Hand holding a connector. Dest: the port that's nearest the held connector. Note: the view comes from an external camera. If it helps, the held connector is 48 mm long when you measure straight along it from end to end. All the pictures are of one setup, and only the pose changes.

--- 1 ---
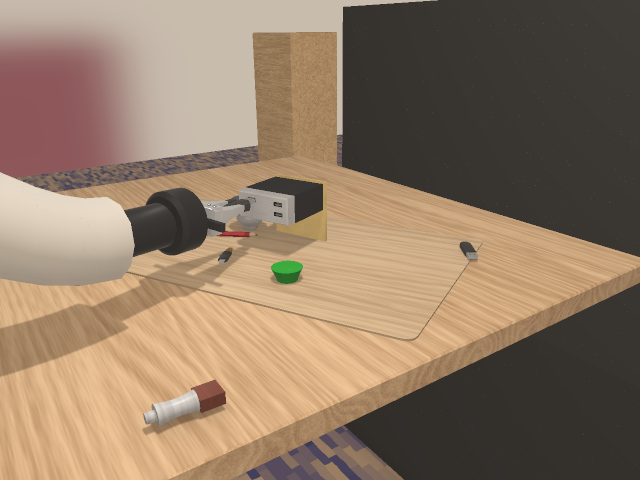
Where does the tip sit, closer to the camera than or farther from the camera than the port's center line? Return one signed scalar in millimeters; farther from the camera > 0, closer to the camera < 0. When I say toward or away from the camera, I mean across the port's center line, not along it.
-0.2
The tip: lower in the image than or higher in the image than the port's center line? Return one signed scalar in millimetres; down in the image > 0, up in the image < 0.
0.2
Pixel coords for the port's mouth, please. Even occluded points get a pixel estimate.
(251, 199)

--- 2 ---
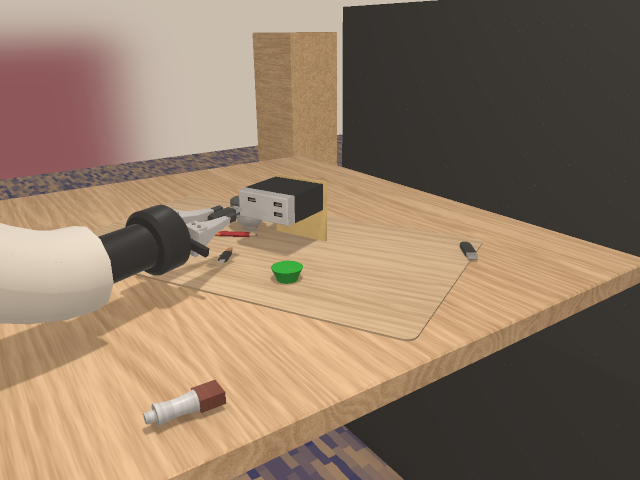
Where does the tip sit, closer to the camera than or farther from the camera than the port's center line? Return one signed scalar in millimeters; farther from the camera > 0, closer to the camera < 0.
-0.4
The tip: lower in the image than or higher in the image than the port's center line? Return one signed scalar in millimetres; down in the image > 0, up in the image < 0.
4.0
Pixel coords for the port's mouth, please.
(251, 199)

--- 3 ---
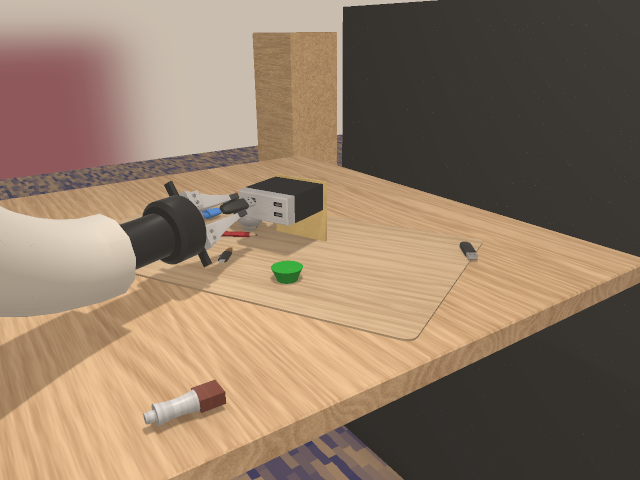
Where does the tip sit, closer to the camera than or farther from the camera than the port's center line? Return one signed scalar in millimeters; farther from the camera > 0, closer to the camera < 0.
-6.9
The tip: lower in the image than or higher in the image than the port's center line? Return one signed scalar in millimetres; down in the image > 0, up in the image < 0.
2.3
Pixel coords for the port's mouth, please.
(251, 199)

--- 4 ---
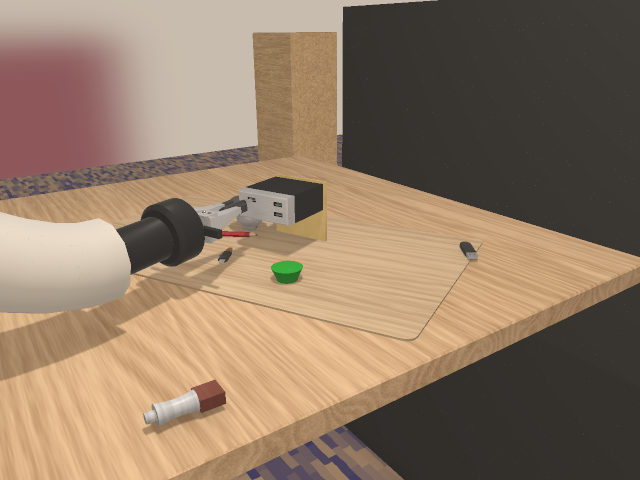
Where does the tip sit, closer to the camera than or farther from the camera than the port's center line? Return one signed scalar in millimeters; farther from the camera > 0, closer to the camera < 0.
0.2
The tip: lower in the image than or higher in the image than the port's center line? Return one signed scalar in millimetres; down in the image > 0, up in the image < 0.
-0.2
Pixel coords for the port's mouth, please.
(251, 199)

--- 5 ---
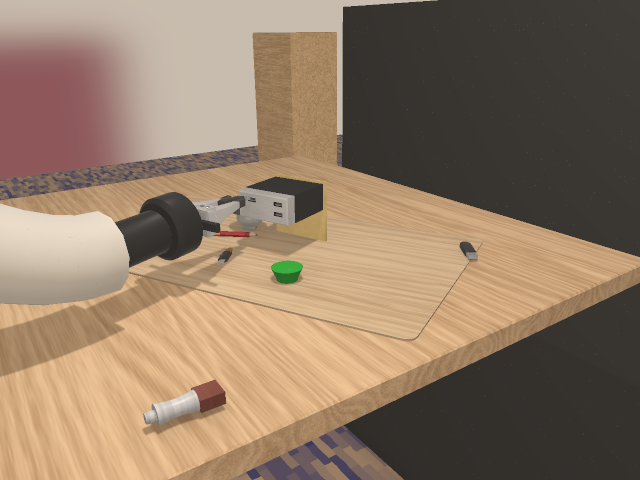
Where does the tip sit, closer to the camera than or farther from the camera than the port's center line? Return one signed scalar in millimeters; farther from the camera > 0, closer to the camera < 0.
3.6
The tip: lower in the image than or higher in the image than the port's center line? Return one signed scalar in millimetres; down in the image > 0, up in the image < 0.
-4.2
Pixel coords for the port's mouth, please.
(251, 199)
